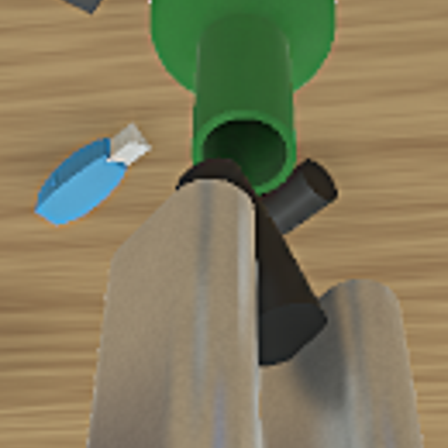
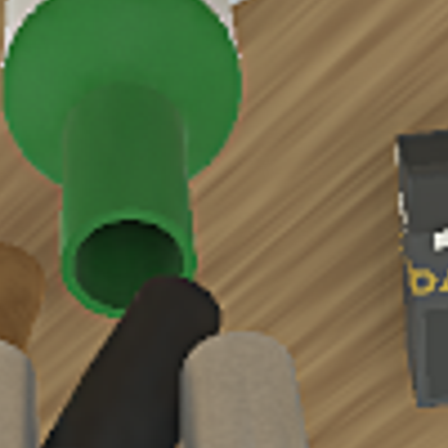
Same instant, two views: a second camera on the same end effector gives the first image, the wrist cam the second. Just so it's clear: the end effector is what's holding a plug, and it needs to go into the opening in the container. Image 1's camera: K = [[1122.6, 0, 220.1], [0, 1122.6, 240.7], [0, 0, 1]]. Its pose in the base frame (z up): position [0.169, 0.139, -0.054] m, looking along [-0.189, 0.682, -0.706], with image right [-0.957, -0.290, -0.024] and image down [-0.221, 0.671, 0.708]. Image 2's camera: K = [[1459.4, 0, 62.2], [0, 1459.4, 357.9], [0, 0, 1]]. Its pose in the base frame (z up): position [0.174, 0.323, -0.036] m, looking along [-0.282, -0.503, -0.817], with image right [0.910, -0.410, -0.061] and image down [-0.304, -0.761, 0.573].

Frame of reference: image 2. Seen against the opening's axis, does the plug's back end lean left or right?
Left

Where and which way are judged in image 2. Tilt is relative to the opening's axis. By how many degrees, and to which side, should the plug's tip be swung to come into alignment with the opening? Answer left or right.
21.6 degrees, left

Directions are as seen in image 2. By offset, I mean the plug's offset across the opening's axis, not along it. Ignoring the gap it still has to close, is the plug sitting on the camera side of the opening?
Yes

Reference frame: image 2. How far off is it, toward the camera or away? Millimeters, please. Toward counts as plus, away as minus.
+1.2 mm

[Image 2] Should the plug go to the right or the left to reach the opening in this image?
The left

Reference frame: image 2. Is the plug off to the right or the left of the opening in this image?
The right

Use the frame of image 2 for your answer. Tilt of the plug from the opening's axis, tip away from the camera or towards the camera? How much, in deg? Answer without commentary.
Towards, 4.2°

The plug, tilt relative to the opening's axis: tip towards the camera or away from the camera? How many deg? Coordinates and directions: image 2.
Towards, 4.2°
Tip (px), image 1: [209, 183]
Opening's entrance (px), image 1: [244, 154]
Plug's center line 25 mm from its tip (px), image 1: [272, 319]
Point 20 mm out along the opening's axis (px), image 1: [245, 240]
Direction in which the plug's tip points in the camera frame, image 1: [-0.33, -0.72, 0.61]
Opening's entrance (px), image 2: [128, 265]
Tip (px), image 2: [179, 309]
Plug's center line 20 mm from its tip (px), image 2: [115, 438]
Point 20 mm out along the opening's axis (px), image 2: [133, 378]
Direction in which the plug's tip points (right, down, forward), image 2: [0.37, -0.67, 0.65]
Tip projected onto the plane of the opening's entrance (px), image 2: [174, 254]
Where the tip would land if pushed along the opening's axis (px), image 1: [210, 141]
